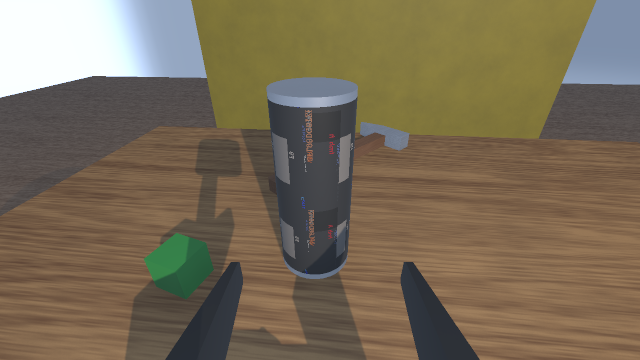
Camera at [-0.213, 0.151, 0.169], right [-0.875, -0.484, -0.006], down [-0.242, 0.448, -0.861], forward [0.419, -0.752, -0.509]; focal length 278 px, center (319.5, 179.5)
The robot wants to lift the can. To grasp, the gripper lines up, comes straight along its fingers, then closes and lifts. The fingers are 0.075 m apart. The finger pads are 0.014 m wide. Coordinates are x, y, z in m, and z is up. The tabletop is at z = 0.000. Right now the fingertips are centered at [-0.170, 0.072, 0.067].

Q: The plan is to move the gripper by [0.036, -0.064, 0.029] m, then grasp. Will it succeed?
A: Yes.

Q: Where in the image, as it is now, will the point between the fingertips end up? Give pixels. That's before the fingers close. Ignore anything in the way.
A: [320, 149]

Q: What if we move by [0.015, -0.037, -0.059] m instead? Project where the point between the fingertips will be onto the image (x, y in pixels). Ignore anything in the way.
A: [328, 284]

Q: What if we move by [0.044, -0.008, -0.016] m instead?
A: [262, 251]

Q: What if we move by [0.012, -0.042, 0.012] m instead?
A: [338, 197]
